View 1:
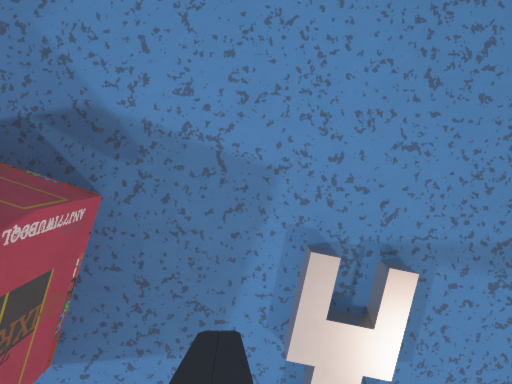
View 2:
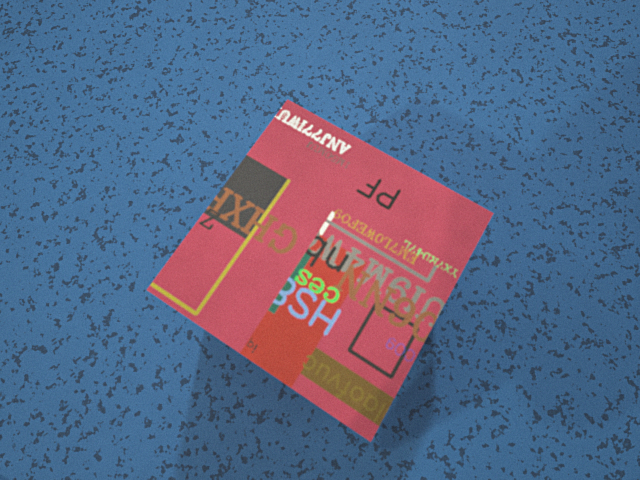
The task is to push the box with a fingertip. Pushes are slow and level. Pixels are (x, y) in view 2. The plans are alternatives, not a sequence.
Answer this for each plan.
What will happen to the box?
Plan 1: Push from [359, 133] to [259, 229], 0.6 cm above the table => It slides, and turns counterclockwise by about 45° (seen from above).
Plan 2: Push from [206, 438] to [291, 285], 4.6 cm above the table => It slides, and turns clockwise by about 15° (seen from above).
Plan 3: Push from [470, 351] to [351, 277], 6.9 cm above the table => It slides along with almost no turn.
